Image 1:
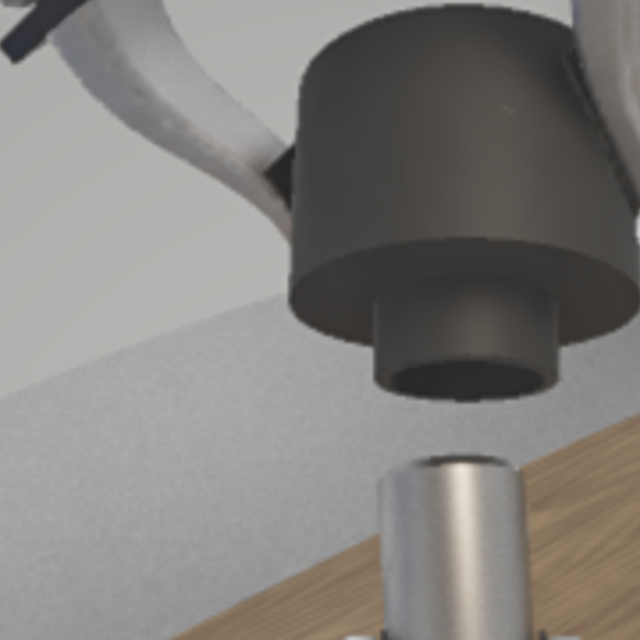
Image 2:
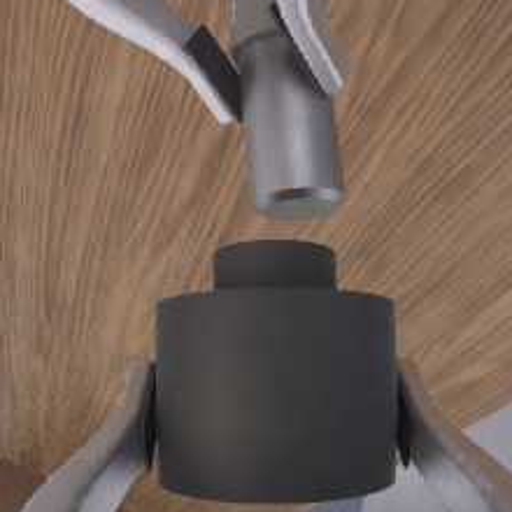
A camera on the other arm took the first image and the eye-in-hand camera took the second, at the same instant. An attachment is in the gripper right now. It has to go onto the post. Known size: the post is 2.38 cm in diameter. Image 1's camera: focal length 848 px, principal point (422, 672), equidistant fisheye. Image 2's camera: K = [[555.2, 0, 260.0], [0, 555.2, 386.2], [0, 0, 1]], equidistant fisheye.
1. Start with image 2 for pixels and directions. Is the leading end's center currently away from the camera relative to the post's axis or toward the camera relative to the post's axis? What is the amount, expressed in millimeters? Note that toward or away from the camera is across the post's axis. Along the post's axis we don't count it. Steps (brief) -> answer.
Image 2: leading end at (274, 254), post at (299, 210)
Image 1: leading end at (466, 382), post at (450, 468)
Let g be the gap along the axis, d the offset away from image 2's camera, and s the offset to the right in image 2
s ≈ -7.0 mm
In image 2 it looks 9.7 mm out along the axis: 0.96 g + 0.27 d + 0.01 s = 9.7
In image 1 it looks 3.2 mm across the axis (right is positive): 0.48 d - 0.88 s = 3.2
Solving: g = 11.9 mm, d = -6.2 mm
Answer: 6.2 mm toward
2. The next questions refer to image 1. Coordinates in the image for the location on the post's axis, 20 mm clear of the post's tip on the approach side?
(443, 353)
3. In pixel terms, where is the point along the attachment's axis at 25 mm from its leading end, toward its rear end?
(464, 236)
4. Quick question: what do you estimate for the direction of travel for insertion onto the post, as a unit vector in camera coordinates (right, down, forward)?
[0.05, 1.00, 0.03]
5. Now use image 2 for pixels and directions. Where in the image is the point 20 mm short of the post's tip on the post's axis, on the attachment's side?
(307, 289)
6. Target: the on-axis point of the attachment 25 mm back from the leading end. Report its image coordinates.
(275, 360)
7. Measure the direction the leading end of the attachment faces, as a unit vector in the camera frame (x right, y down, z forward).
[-0.01, -1.00, -0.02]
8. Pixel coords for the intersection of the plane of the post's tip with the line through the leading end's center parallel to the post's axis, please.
(270, 205)
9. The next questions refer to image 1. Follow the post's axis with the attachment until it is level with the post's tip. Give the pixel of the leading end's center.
(471, 455)
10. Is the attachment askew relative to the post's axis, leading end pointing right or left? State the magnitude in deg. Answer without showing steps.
3° left
